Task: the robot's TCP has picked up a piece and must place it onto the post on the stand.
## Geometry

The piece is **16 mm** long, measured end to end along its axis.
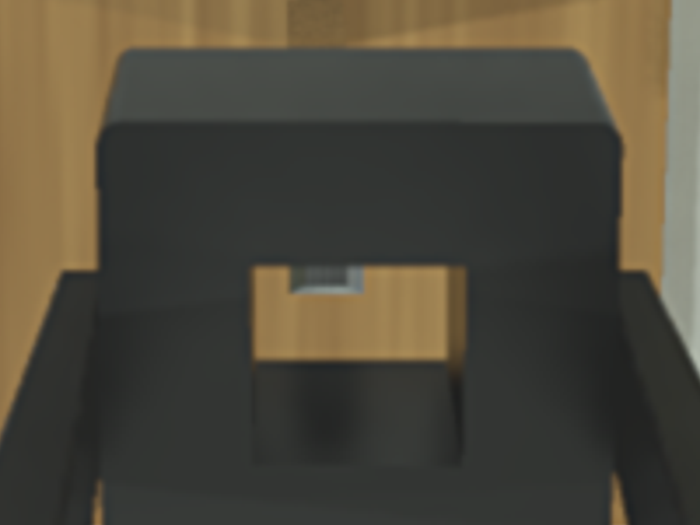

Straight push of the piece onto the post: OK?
Yes. It's lined up and straight, so guide it straight on.

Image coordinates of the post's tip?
(327, 267)

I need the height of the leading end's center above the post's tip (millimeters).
0.3 mm

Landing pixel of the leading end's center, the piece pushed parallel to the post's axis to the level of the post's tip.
(350, 267)

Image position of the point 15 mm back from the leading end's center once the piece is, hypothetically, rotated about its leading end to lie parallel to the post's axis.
(358, 361)

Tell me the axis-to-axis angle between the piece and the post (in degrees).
0 deg
